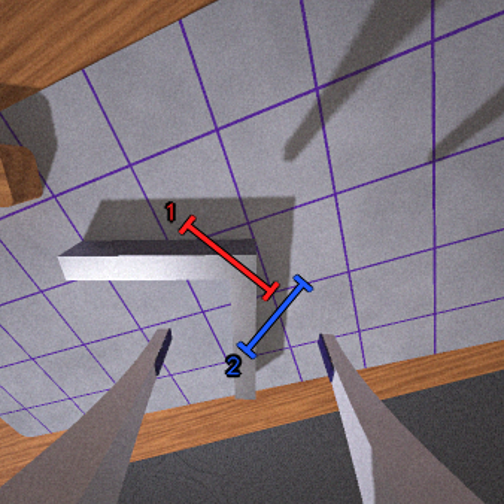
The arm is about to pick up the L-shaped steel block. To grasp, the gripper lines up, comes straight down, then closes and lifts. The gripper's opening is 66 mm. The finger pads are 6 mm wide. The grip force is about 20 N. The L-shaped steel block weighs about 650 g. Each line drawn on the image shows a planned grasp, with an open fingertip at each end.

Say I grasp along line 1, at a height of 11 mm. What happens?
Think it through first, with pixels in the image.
Open fingertips: (187, 224) and (270, 291)
Way in: clear.
The fingers overlap it by 14 mm from their tips.
They meet a corner or a slope.
That's too steep for friction to hold.
Answer: It slips out as the fingers close.
